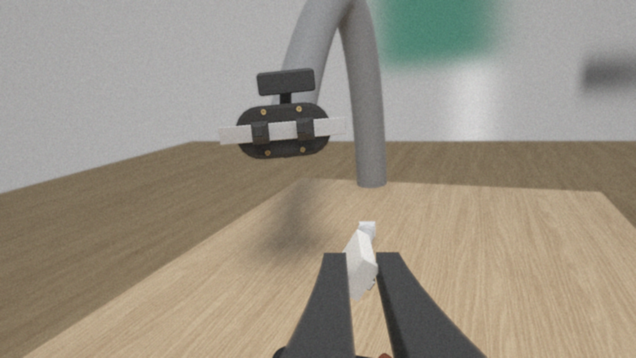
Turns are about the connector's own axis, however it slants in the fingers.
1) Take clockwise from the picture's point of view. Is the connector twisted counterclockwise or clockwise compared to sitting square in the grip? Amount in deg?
Clockwise, 32 degrees
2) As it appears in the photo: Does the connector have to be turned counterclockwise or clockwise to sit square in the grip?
Counterclockwise
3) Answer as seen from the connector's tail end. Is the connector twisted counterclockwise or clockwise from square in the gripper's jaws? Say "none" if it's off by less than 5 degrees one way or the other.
Clockwise
